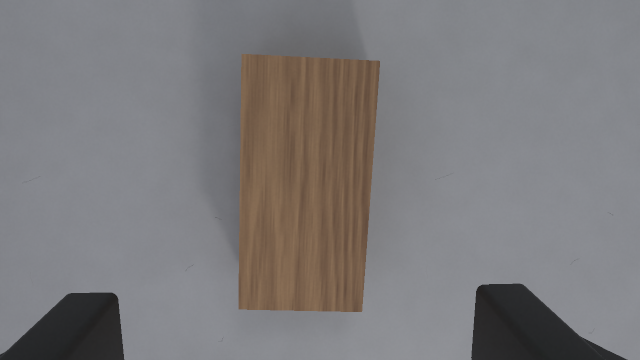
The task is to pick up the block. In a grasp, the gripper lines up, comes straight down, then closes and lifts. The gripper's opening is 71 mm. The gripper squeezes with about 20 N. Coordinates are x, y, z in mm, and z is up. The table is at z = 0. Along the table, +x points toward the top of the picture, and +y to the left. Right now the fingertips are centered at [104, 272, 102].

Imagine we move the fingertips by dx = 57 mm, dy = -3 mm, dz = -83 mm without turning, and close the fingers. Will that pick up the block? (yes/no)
yes

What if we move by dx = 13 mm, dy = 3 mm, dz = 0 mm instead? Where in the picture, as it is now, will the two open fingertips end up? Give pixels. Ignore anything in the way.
[102, 272] and [464, 265]
